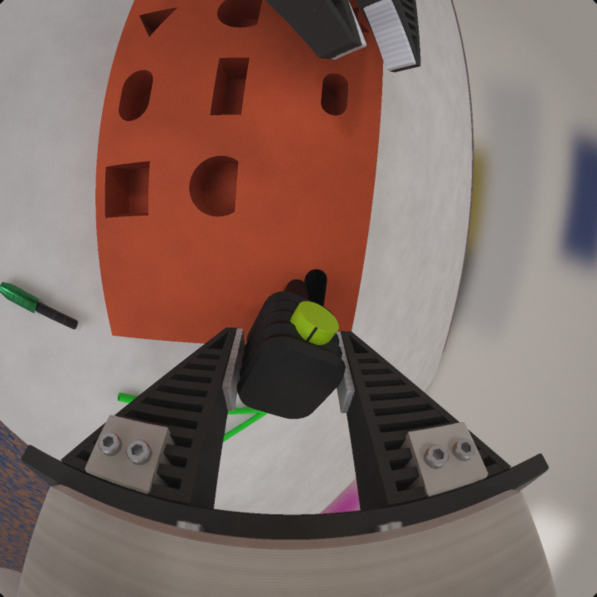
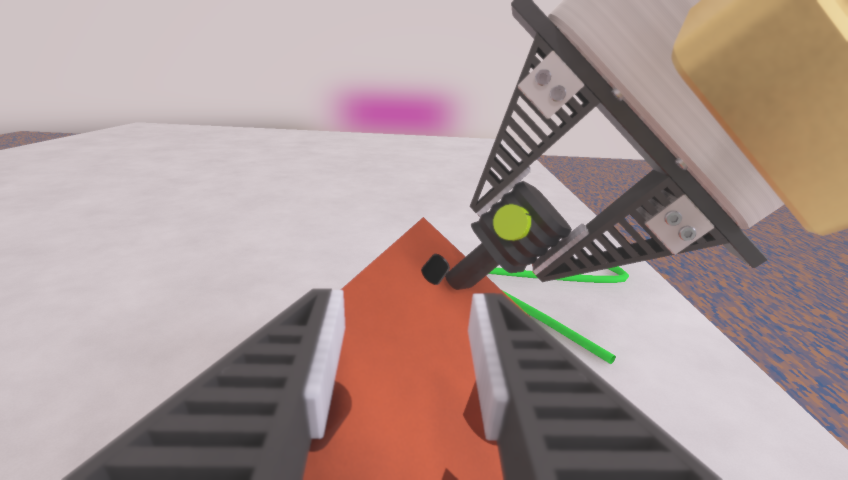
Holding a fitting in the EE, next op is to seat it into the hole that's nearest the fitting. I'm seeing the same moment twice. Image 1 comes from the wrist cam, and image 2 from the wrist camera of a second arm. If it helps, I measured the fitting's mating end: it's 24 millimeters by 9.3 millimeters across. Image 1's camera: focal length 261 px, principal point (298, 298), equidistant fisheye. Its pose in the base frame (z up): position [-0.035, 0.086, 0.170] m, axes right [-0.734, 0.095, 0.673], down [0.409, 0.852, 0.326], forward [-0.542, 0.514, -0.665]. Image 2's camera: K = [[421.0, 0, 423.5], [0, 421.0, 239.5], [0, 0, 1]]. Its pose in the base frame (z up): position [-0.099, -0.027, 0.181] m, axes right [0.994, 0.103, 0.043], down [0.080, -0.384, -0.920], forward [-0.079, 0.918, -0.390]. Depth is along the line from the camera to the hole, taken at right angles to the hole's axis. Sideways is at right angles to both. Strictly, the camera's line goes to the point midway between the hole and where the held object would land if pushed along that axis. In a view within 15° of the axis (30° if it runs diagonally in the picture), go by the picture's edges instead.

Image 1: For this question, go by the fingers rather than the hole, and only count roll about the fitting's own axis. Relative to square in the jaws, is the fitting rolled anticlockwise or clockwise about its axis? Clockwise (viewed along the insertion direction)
Clockwise
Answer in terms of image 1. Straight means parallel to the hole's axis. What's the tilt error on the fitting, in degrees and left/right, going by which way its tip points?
7° right
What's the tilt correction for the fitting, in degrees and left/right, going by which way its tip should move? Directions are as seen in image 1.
7° left
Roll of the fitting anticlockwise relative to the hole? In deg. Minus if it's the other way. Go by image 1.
-22
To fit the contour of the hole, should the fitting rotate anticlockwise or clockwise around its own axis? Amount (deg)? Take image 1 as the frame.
Anticlockwise, 22 degrees
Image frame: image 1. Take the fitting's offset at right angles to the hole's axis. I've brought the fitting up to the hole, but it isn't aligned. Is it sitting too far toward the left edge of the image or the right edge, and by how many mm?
The left edge, 11.8 mm
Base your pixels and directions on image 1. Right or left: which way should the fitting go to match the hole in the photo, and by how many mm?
Right, 11.8 mm
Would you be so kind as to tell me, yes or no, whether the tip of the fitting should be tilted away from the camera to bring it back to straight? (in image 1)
Yes
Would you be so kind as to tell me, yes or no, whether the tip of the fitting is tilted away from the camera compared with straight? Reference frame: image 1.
No
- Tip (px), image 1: (289, 299)
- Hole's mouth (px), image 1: (314, 294)
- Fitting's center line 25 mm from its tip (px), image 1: (289, 332)
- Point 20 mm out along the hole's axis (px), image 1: (322, 312)
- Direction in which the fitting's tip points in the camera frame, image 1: [-0.03, -0.50, 0.87]
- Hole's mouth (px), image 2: (436, 268)
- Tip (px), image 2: (458, 281)
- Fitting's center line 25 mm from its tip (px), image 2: (498, 247)
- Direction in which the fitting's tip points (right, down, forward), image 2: [-0.68, 0.64, 0.36]
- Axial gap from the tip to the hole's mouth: 2.0 mm
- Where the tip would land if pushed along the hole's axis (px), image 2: (455, 283)
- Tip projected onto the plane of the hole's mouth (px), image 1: (289, 298)
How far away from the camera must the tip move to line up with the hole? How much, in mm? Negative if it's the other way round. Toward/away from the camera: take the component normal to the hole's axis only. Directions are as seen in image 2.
-3.4
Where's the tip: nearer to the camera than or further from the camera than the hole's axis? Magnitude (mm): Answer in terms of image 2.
Further, 3.4 mm
